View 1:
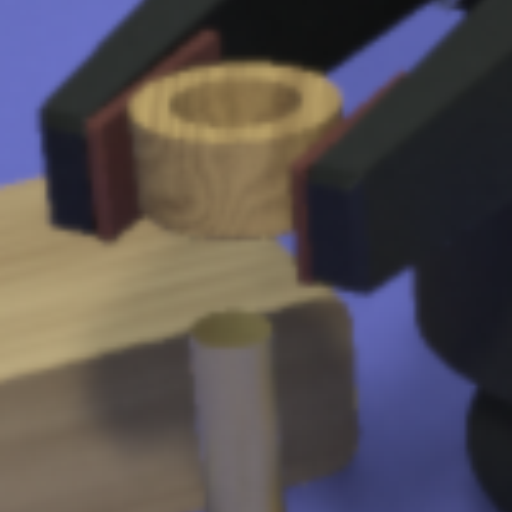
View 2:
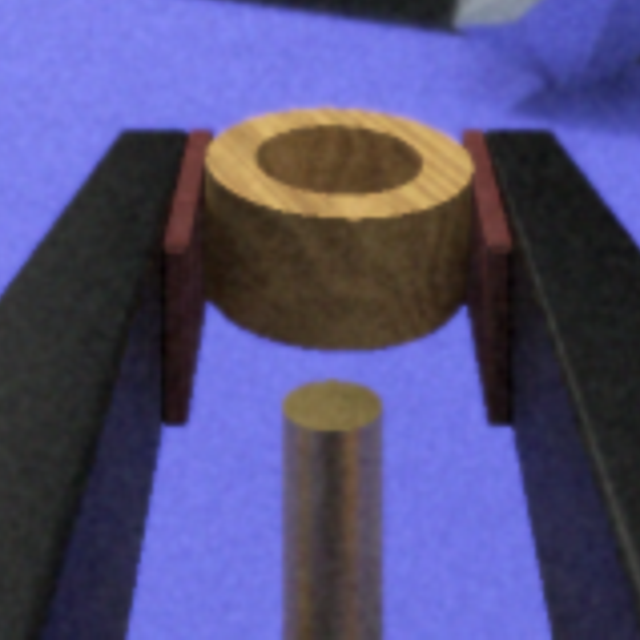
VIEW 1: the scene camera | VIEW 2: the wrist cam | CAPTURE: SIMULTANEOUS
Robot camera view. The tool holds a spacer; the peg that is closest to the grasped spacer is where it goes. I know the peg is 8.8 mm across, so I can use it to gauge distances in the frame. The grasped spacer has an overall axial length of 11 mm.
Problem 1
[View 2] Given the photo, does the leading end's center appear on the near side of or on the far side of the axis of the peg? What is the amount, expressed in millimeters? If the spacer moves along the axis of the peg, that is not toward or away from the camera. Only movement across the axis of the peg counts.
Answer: 5.1 mm to the near side

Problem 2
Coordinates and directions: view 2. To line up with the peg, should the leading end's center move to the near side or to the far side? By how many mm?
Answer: 5.1 mm to the far side

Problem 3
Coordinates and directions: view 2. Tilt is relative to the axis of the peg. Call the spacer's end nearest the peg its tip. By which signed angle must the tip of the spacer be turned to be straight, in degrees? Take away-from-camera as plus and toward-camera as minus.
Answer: -3°

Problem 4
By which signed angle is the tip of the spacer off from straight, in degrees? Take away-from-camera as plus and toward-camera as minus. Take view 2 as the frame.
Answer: +3°
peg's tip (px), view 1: [230, 329]
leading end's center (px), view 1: [244, 200]
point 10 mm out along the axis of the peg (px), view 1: [223, 243]
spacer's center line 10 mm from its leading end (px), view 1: [236, 108]
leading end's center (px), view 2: [334, 284]
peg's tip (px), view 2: [332, 404]
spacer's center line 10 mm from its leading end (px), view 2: [339, 166]
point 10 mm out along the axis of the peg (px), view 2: [332, 288]
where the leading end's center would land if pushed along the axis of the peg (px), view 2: [334, 435]
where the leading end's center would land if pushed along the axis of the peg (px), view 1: [252, 309]
